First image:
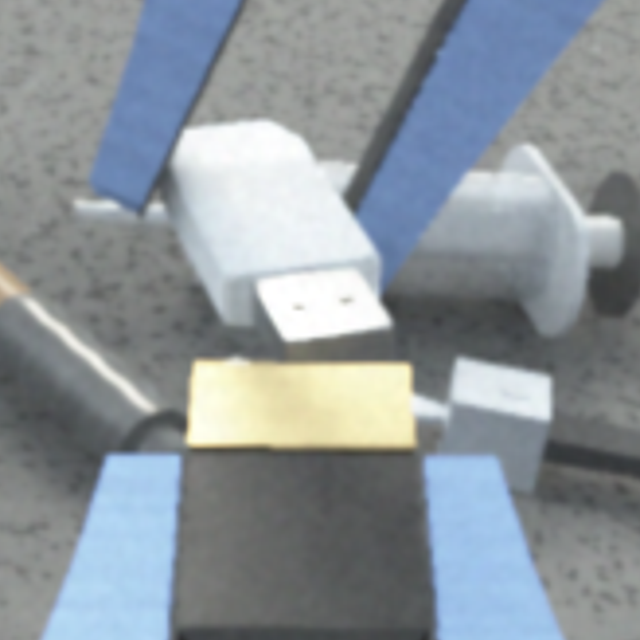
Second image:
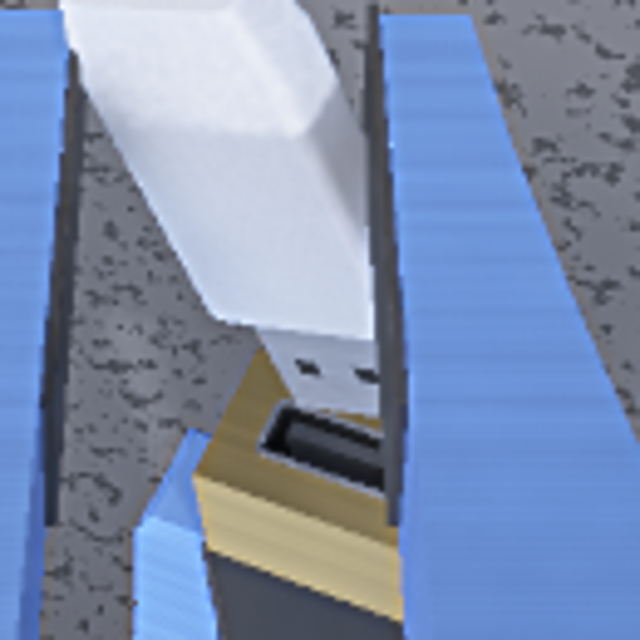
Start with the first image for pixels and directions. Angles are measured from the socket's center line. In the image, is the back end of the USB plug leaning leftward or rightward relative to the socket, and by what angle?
Leftward, 17°
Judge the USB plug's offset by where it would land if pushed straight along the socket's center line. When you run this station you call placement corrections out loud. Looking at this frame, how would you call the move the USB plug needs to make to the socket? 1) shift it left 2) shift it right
1
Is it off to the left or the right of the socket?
right
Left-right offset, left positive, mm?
-3.9 mm
